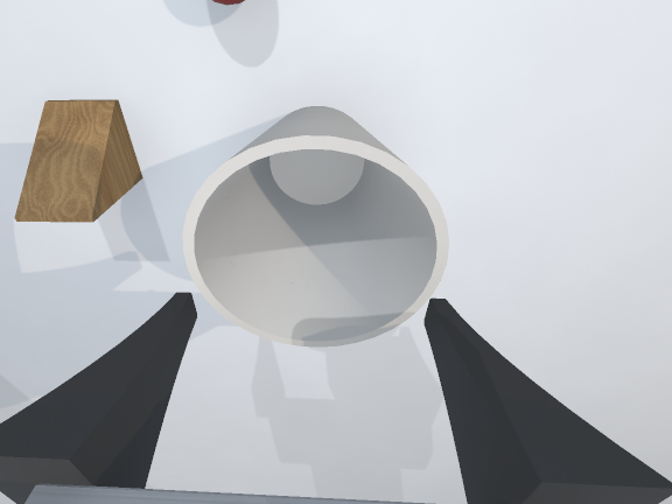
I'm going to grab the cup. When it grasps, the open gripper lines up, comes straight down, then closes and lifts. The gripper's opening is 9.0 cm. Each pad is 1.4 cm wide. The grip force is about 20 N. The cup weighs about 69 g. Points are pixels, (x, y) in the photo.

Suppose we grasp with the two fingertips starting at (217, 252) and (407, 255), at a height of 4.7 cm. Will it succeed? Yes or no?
Yes
